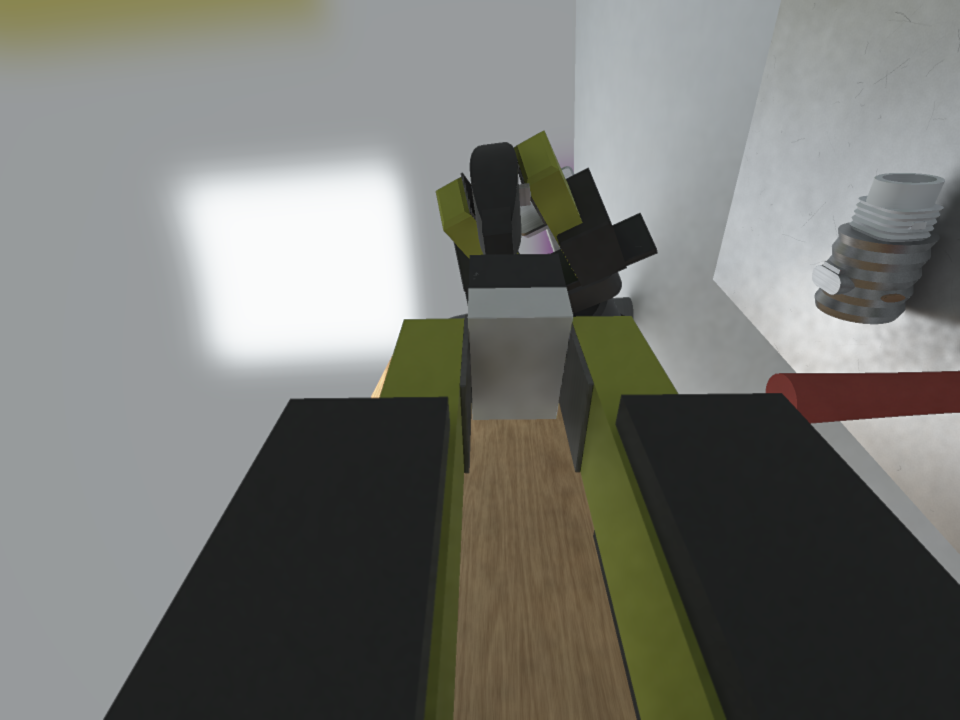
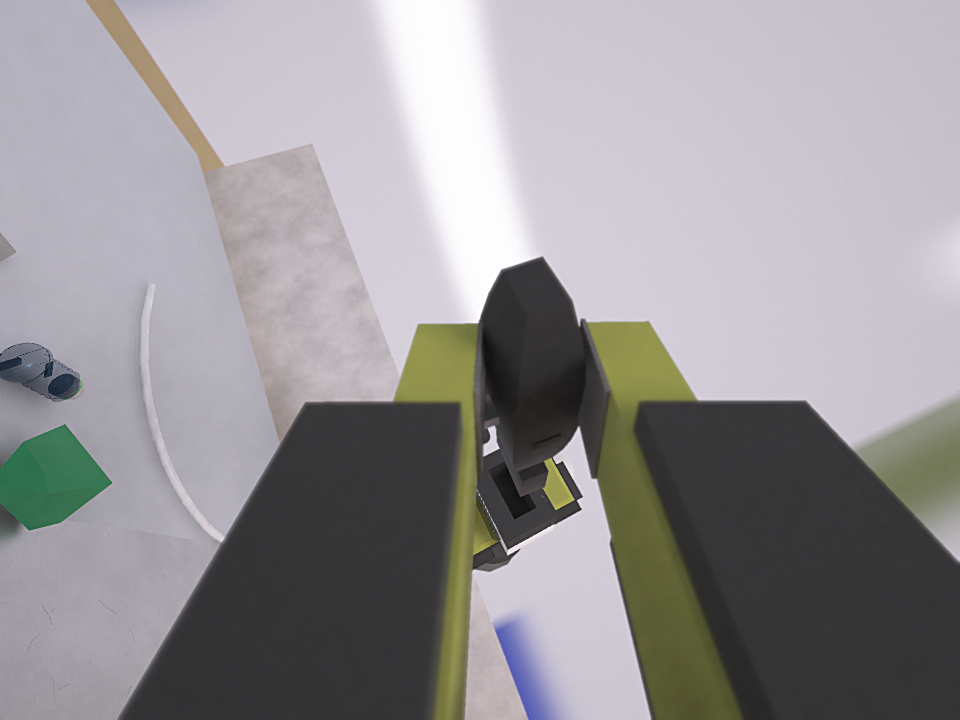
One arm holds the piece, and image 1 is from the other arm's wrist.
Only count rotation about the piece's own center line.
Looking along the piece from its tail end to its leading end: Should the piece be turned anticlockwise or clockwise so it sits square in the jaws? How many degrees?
22 degrees clockwise

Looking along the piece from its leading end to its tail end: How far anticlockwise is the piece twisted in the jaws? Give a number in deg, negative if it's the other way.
-22

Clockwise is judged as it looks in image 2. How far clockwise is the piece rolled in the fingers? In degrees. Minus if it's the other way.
-22

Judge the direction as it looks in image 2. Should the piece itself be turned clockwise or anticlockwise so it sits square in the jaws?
clockwise
